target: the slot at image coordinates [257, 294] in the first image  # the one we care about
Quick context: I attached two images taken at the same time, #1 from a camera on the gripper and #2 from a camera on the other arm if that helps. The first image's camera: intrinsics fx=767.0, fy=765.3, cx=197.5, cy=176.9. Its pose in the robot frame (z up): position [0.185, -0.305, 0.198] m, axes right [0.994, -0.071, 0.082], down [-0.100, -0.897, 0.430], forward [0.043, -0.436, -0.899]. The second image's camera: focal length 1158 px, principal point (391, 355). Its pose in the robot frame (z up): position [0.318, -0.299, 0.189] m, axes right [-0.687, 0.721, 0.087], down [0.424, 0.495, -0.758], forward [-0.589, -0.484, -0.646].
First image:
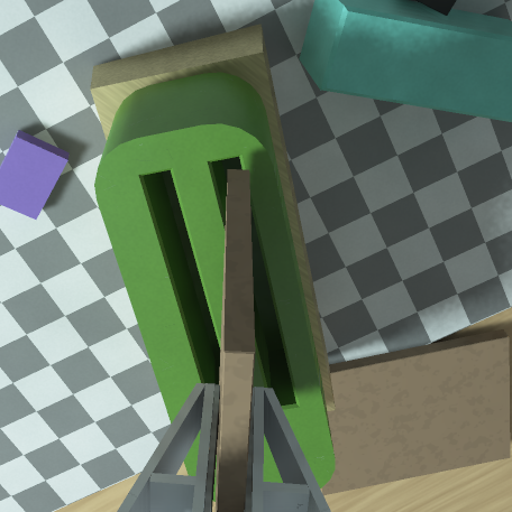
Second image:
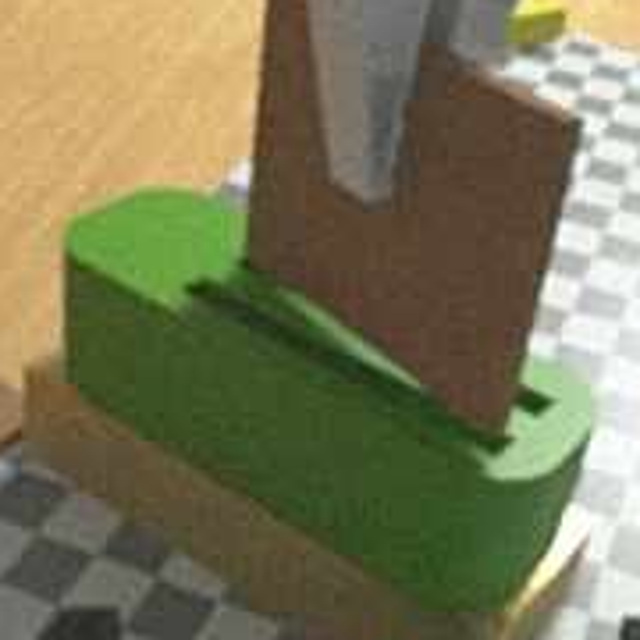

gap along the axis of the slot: 3 mm
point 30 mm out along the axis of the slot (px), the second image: (360, 212)
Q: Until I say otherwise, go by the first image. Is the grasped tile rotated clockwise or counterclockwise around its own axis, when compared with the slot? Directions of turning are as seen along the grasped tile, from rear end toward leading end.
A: clockwise
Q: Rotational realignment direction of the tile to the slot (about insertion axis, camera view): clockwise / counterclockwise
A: counterclockwise
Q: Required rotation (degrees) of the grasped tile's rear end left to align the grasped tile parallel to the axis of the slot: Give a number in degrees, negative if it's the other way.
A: -1
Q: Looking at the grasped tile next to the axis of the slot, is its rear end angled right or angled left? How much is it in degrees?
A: left, 1 deg
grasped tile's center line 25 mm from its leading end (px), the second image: (383, 211)
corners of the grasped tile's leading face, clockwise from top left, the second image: (242, 255), (261, 250), (508, 429), (490, 438)
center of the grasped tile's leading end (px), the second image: (364, 334)
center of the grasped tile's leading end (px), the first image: (232, 302)
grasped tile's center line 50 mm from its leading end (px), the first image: (230, 488)
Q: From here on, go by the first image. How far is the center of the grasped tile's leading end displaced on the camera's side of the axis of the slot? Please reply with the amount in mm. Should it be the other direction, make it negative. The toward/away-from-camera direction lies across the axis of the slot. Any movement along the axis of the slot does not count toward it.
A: 0
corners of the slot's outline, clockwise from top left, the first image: (211, 163), (239, 157), (296, 405), (272, 409)
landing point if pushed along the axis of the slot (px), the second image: (361, 349)
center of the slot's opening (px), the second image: (337, 359)
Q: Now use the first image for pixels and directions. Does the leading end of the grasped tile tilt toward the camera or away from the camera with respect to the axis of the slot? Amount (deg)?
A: toward, 1 deg
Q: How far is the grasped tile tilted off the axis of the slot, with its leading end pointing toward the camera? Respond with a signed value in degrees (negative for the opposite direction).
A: 1
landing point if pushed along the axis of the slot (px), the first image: (232, 294)
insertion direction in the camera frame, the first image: [0.03, -0.45, 0.89]
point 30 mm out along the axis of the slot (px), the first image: (264, 386)
